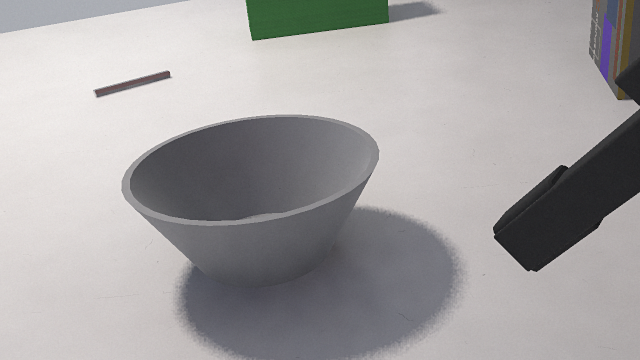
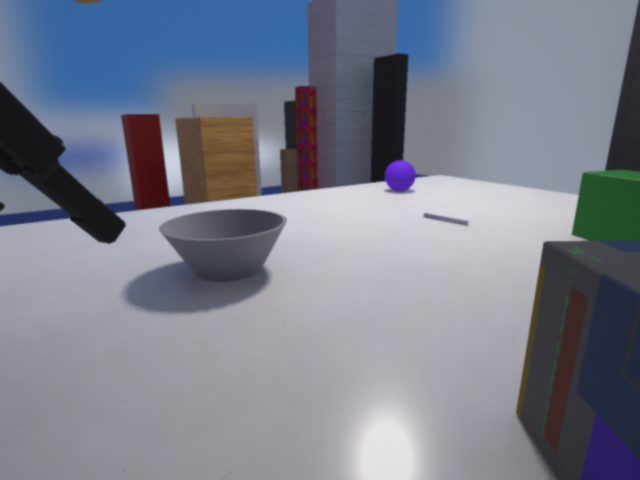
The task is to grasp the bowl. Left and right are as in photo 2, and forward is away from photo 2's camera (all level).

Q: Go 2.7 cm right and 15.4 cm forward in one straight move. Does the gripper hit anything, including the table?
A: No
